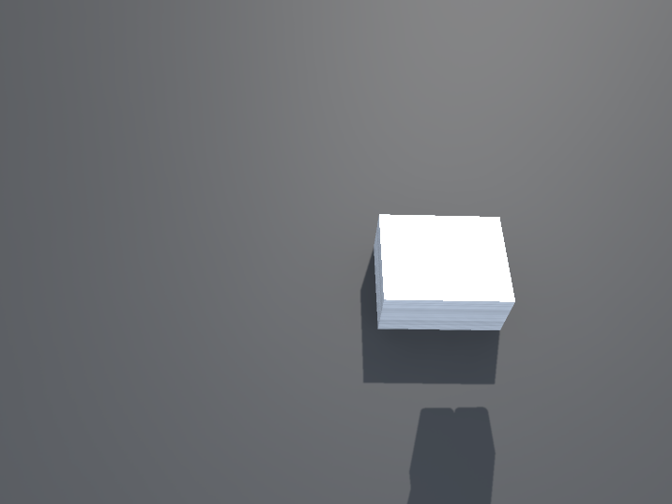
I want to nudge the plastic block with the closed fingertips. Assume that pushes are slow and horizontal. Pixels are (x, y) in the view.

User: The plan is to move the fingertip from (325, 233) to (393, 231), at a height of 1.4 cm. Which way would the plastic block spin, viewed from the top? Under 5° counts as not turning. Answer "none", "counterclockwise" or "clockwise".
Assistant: clockwise
